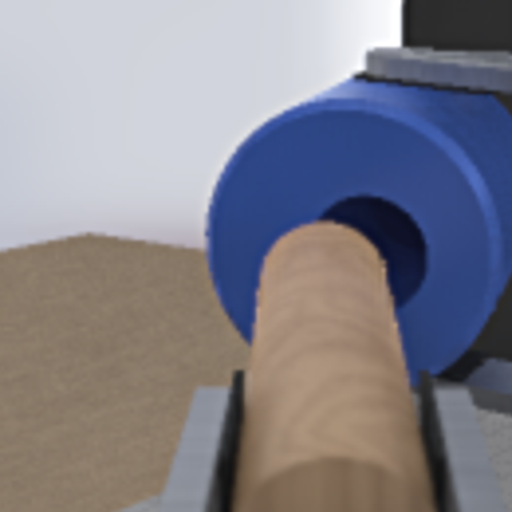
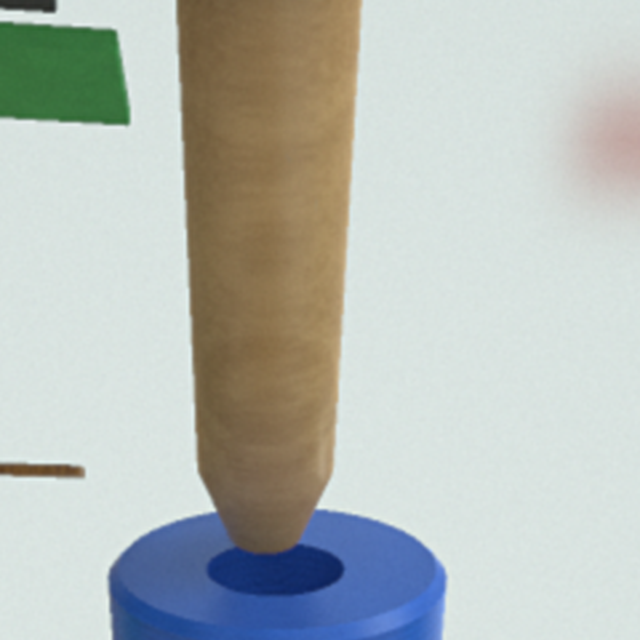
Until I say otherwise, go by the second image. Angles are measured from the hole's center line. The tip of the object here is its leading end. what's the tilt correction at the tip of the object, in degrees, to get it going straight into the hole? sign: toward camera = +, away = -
+15°

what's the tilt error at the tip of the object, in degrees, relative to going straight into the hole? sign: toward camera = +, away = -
-15°

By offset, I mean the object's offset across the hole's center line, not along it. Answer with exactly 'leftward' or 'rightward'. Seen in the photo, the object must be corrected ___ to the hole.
rightward

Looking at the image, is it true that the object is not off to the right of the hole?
Yes

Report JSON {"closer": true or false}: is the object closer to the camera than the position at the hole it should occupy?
{"closer": false}

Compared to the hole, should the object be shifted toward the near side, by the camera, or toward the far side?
Toward the near side, 6.0 mm.

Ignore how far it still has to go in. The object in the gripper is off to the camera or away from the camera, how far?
Away from the camera, 6.0 mm.
